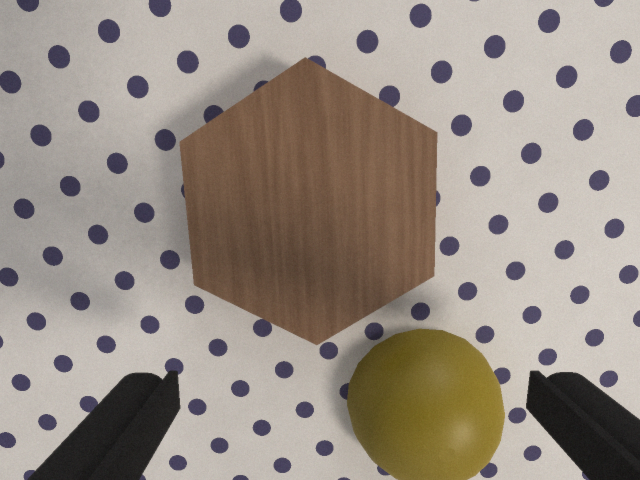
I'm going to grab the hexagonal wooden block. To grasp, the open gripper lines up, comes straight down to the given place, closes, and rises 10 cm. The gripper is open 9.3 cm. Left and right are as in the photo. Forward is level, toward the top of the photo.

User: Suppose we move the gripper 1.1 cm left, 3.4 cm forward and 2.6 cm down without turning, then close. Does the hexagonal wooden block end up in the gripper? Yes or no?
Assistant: Yes

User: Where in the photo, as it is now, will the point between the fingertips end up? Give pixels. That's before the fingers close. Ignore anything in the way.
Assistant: [313, 244]

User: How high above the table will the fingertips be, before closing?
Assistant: 1.0 cm

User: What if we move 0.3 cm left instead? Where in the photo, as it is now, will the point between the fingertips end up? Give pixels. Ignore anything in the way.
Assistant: [342, 388]
